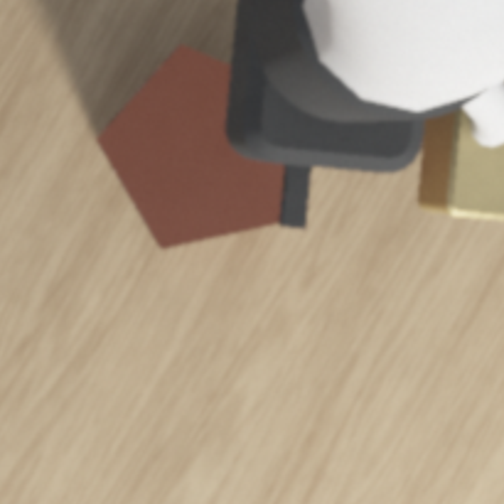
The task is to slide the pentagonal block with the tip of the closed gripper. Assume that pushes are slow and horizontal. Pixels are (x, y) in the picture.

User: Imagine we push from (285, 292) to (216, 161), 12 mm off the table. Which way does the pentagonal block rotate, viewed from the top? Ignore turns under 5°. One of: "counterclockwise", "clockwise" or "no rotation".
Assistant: counterclockwise
